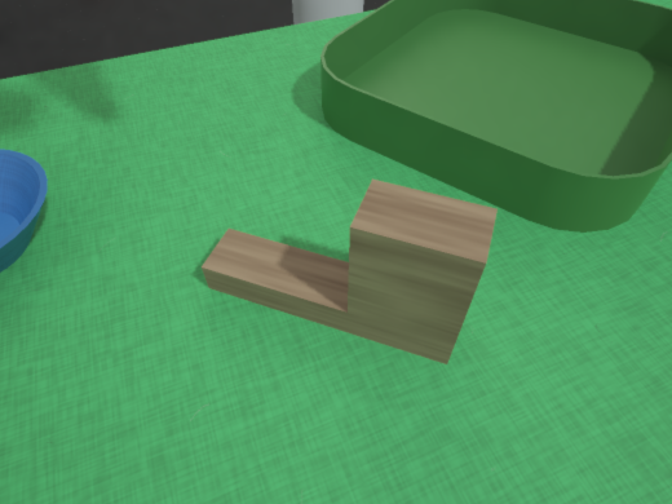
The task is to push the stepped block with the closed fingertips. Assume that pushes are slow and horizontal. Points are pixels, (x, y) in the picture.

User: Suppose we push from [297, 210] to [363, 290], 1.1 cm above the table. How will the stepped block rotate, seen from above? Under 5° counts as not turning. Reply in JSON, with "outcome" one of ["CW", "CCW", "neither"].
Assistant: {"outcome": "CCW"}
